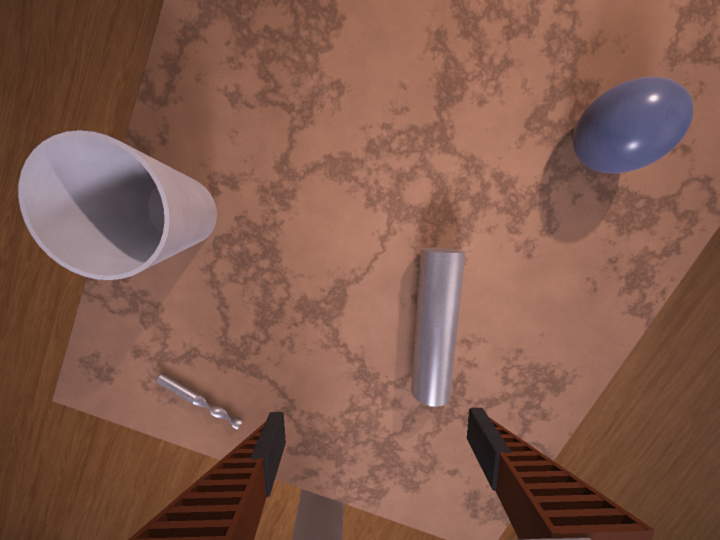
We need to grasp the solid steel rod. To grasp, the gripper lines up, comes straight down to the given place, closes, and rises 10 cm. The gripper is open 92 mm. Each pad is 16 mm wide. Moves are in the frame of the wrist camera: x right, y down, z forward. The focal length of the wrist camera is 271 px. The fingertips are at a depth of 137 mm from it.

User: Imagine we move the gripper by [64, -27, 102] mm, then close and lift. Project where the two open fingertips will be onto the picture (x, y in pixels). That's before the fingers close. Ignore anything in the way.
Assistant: [390, 329] and [494, 327]

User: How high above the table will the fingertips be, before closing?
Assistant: 38 mm

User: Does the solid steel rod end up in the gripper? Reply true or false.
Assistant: false
